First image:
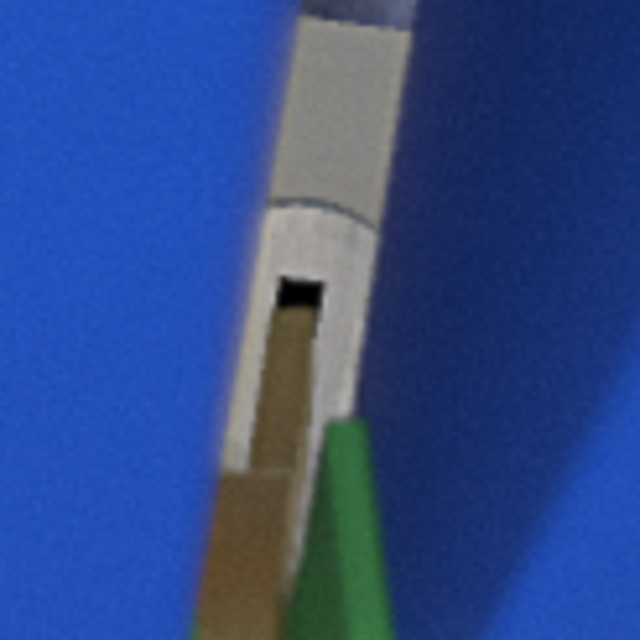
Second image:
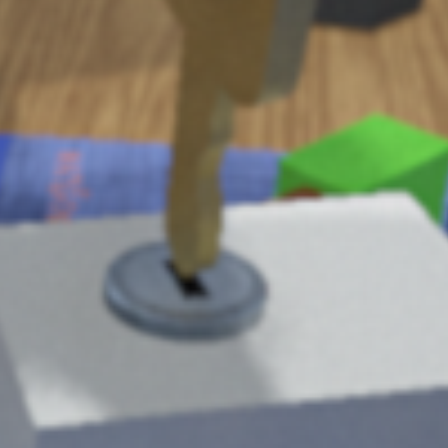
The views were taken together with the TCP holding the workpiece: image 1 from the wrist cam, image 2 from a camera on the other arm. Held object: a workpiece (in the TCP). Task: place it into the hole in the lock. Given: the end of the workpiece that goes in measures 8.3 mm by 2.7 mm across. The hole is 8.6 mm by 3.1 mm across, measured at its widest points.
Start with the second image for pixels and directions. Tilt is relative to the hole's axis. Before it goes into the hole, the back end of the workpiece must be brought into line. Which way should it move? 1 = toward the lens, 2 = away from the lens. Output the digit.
2
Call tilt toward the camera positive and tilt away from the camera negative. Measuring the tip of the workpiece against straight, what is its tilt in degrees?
-21°
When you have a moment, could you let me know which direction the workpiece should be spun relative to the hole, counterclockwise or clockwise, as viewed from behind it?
Clockwise
